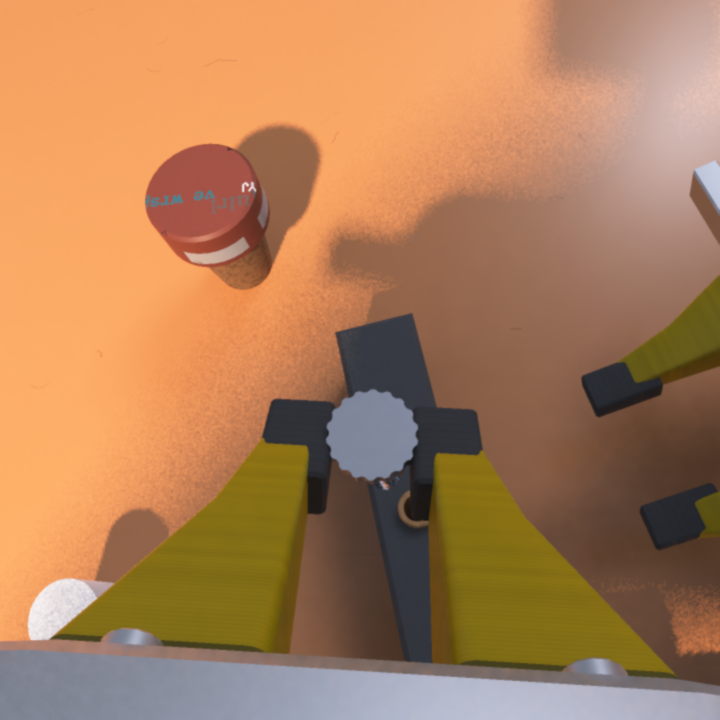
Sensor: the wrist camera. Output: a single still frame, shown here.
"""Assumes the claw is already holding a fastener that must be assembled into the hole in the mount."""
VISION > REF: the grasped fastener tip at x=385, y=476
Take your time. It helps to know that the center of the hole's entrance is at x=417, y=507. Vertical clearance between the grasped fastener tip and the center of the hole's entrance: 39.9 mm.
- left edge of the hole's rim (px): x=403, y=508
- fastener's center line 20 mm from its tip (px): x=379, y=457
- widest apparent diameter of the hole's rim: 27 px
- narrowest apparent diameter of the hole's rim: 27 px
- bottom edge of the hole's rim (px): x=417, y=521
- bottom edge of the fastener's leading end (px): x=385, y=490
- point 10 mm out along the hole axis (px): x=414, y=501
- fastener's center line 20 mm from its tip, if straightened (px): x=371, y=452
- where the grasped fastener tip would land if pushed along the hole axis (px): x=403, y=508
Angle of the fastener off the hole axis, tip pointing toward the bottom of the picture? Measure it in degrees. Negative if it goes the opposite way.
-2.6
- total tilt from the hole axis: 4.2°
